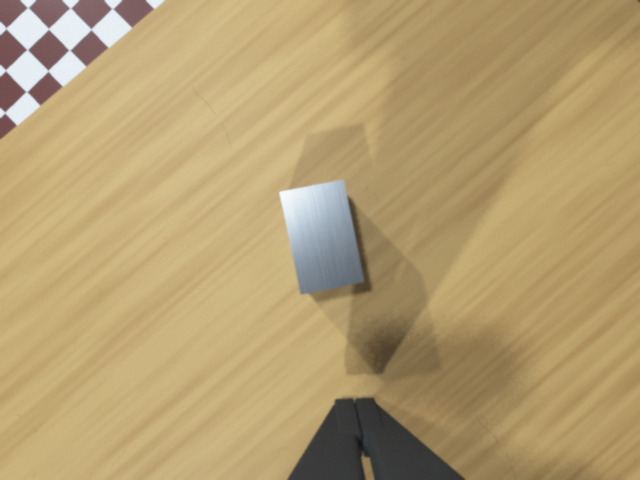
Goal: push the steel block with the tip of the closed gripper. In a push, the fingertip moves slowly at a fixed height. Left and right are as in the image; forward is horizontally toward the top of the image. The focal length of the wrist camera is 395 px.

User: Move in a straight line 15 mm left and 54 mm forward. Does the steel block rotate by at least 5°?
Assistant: Yes
